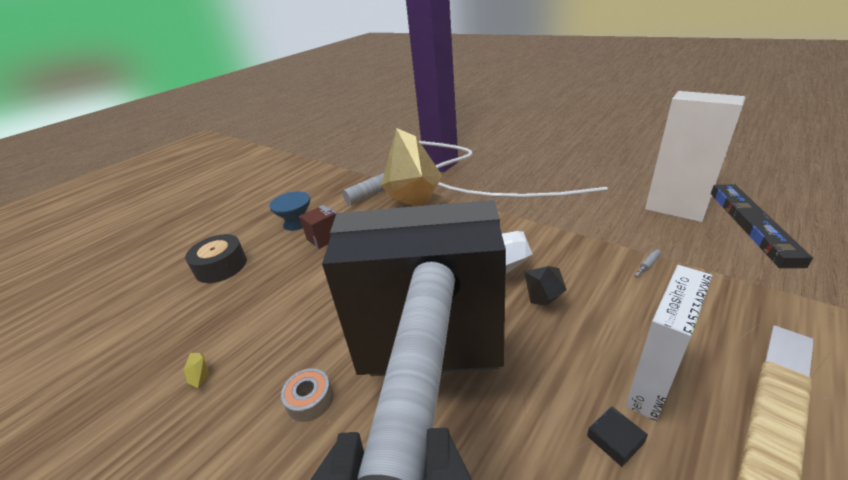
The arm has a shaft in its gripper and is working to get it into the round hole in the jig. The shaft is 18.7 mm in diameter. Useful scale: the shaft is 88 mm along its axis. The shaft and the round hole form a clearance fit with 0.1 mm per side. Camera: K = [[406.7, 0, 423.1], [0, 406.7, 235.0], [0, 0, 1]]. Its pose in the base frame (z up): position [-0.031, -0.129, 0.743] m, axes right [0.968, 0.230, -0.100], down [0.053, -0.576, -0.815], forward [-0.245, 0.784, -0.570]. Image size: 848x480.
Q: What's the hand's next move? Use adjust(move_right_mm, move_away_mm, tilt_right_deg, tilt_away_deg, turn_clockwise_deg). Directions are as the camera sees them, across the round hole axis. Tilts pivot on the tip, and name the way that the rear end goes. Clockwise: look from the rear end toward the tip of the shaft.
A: adjust(2.9, 7.0, 9, -1, 0)
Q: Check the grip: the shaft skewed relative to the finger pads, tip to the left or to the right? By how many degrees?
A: right, 9 degrees
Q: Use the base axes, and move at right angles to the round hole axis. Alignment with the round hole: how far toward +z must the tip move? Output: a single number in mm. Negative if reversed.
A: -7
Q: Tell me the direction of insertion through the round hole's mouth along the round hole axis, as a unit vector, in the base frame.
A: [-0.23, 0.97, 0.00]
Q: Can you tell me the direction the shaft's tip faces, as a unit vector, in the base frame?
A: [-0.07, 1.00, 0.00]
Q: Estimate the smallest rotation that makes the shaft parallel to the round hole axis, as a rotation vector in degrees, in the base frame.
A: [0, 0, 9]
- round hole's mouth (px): [440, 285]
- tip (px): [433, 278]
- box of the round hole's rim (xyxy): [419, 269, 460, 300]
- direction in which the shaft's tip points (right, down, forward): [0.16, -0.58, 0.80]
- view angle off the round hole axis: 42 degrees
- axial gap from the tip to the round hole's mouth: 3 mm
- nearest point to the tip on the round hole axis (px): [440, 289]
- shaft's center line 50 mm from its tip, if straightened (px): [435, 374]
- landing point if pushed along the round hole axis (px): [433, 274]
